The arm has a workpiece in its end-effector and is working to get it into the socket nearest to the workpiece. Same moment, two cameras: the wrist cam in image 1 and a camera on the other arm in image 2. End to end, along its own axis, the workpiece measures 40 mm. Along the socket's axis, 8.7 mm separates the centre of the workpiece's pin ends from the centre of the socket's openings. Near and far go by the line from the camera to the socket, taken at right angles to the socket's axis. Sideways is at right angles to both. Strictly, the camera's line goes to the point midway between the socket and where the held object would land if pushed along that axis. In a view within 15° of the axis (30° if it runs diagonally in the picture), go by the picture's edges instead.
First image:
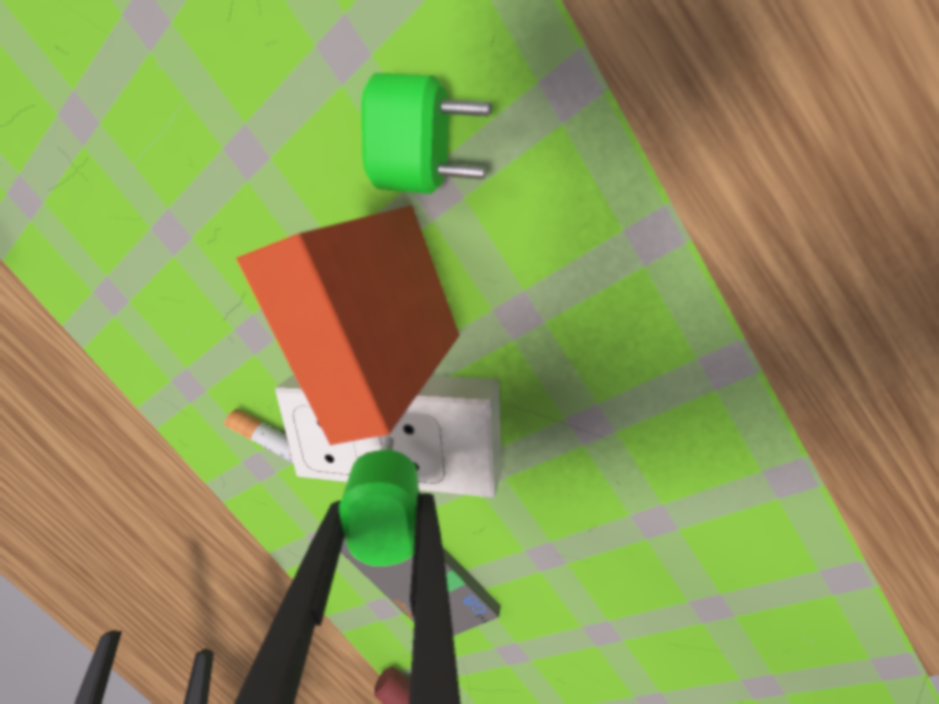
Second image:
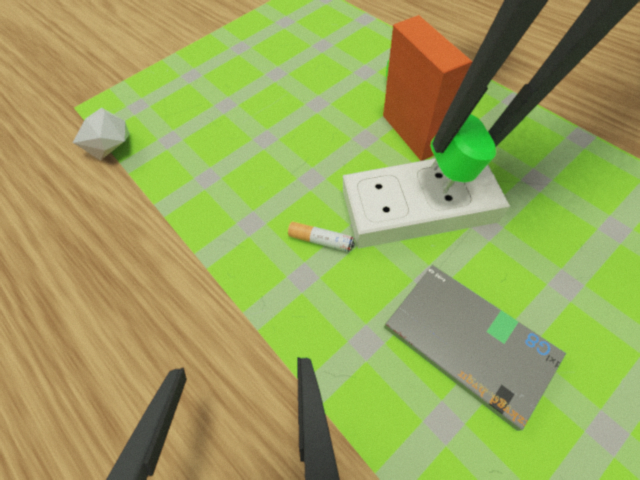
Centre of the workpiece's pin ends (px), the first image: [391, 459]
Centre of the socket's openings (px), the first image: [411, 448]
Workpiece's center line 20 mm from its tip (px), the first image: [386, 491]
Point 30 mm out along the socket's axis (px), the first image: [383, 494]
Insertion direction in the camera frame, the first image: [0.23, -0.38, 0.90]
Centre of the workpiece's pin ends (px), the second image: [438, 179]
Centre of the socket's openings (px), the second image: [443, 186]
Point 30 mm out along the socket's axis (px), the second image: [454, 155]
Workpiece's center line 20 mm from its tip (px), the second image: [454, 157]
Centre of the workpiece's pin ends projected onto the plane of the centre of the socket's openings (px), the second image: [435, 188]
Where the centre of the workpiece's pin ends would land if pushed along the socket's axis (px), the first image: [399, 447]
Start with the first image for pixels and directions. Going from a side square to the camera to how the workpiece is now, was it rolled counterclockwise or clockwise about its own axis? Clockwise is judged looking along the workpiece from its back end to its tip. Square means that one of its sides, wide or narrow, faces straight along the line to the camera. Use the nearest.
Counterclockwise
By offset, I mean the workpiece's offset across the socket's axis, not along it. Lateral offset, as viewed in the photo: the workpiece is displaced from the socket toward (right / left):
Left
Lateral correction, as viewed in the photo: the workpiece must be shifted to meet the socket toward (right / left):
Right
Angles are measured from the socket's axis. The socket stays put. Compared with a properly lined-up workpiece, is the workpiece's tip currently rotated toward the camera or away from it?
The tip is rotated 8.9° away from the camera.
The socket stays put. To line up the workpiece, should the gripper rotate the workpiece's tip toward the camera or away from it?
Rotate the tip 8.9° toward the camera.
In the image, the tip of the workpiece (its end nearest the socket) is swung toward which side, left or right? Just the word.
left
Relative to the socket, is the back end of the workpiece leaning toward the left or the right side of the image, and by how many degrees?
Toward the right side, 13.9 degrees
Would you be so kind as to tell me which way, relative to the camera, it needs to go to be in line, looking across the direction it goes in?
Toward the camera
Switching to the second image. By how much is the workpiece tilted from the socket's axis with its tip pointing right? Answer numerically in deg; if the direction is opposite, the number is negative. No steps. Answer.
-13.8
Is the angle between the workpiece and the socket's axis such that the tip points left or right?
Left
